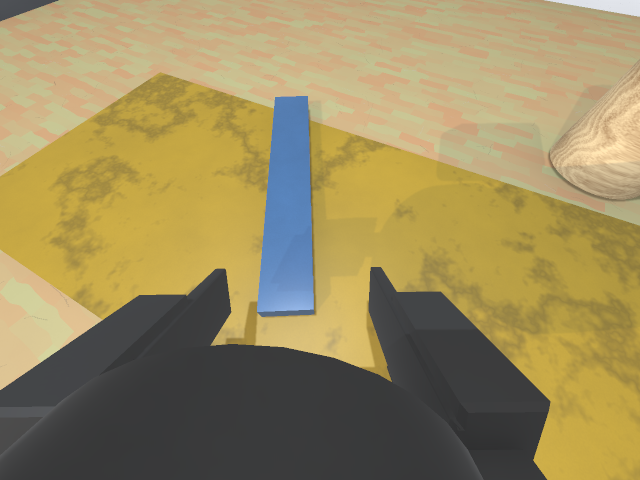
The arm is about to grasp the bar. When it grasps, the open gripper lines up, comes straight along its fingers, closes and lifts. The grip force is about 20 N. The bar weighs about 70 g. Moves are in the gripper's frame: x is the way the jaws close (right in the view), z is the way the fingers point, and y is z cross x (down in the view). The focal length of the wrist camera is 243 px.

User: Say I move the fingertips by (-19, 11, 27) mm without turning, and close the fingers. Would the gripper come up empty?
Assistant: No.

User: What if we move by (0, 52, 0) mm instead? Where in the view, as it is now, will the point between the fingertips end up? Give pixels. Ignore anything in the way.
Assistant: (302, 381)

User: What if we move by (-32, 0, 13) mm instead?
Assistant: (238, 277)
